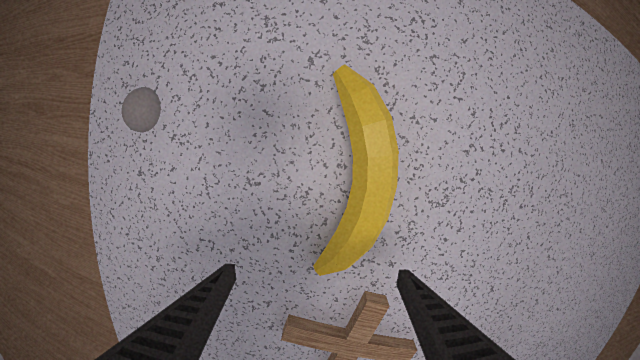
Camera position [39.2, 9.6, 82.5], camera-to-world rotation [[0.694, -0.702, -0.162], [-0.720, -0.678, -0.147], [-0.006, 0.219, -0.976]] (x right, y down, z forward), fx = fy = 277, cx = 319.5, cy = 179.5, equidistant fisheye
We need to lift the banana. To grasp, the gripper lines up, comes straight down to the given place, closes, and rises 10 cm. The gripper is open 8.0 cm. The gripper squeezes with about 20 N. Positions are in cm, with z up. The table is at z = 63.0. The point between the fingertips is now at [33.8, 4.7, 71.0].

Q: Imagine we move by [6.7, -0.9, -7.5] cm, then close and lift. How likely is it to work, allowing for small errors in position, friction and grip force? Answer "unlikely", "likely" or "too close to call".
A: likely

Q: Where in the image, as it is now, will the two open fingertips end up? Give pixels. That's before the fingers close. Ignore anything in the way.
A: [337, 163] and [443, 167]

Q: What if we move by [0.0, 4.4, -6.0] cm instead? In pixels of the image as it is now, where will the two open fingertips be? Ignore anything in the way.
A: [212, 183] and [330, 187]
